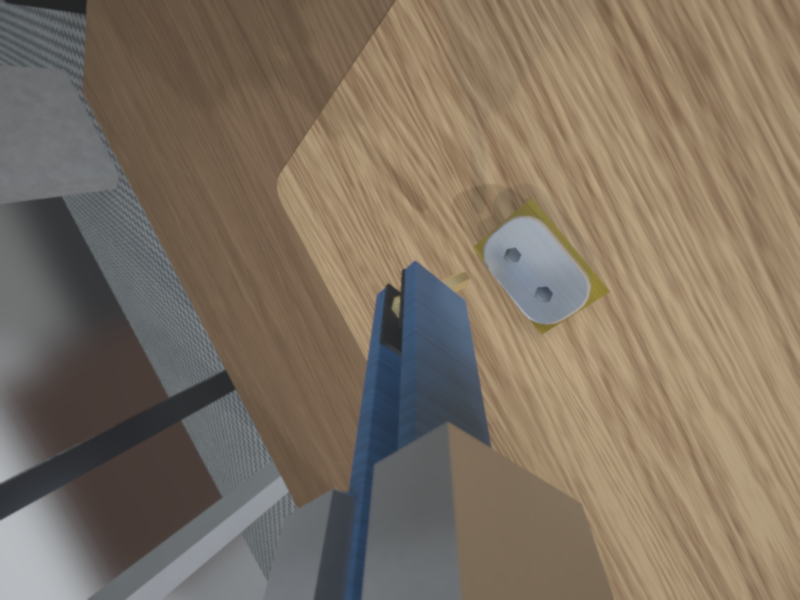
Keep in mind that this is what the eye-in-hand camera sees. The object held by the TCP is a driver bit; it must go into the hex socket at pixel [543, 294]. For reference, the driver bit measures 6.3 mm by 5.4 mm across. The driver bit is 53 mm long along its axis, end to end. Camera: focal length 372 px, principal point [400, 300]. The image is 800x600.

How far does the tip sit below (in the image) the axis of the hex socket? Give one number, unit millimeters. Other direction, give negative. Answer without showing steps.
-4.0
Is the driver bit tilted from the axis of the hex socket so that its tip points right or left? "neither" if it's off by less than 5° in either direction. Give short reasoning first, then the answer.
Tip at [462, 279]
10 mm back along its center line: [454, 283]
If it were straight, that would be at [454, 283]
The difference has a component of 0.0 px left
At about 2.7 px/mm, that's 0.0 / 2.7 = 0.0 mm
Its rear end leans asin(0.0 / 10) = 0° that way
Answer: neither
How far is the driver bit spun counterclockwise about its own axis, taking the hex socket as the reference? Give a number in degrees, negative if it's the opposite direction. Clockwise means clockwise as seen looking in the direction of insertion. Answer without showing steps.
0
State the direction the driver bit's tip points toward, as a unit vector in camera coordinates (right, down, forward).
[0.45, -0.19, 0.87]
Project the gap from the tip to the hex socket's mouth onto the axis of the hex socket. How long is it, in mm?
Can't tell exactly when looking along the axis: about 1 to 16 mm. A side view would settle it.
